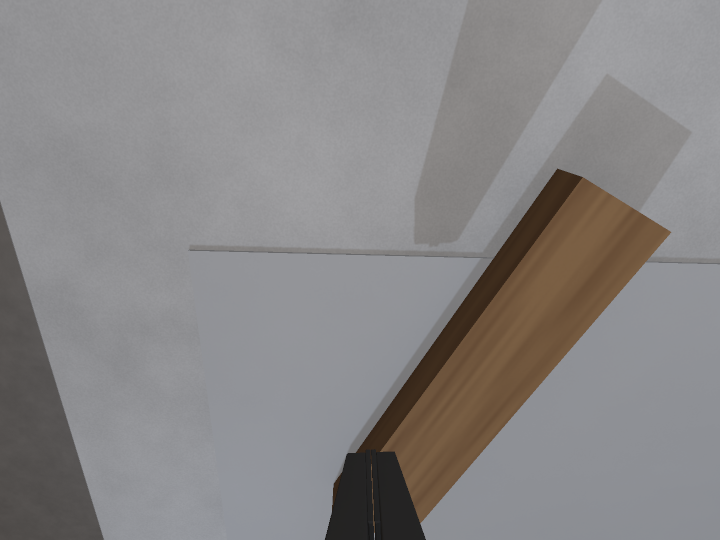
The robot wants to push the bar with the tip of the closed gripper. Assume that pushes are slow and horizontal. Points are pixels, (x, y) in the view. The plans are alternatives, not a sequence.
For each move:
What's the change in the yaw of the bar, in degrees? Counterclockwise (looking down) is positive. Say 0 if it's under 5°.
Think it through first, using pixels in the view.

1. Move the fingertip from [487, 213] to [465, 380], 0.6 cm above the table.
Center of mass: [469, 382]
Looking along the push, its line passes 0.1 cm right of the center of mass.
The fingertip meets that side 62° from head-on, so it slides along it, and the force ends up left of the center of mass.
That turns it clockwise.
Answer: -17

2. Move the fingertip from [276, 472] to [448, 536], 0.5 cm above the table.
Center of mass: [469, 382]
Looking along the push, its line passes 7.7 cm right of the center of mass.
Pushing on the right turns it counterclockwise.
Answer: 34

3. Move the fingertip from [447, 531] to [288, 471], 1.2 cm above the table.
Center of mass: [469, 382]
Looking along the push, its line passes 6.8 cm left of the center of mass.
Pushing on the left turns it clockwise.
Answer: -36

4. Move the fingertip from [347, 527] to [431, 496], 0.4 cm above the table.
Center of mass: [469, 382]
Looking along the push, its line passes 5.2 cm right of the center of mass.
Pushing on the right turns it counterclockwise.
Answer: 13

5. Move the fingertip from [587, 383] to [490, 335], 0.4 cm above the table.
Center of mass: [469, 382]
Looking along the push, its line passes 1.9 cm right of the center of mass.
Pushing on the right turns it counterclockwise.
Answer: 21
